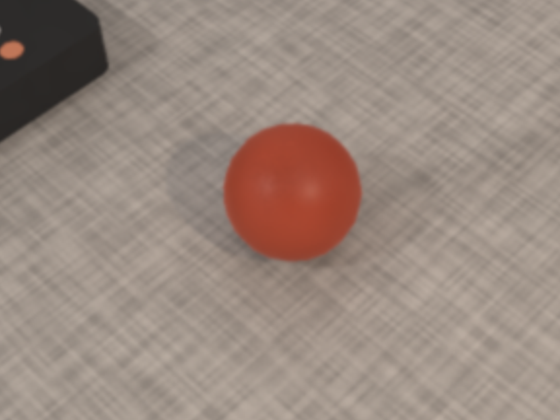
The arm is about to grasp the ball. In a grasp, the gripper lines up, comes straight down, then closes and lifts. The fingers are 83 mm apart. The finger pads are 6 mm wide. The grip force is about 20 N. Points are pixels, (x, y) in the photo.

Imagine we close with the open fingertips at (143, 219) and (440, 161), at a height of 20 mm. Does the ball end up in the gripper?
Yes
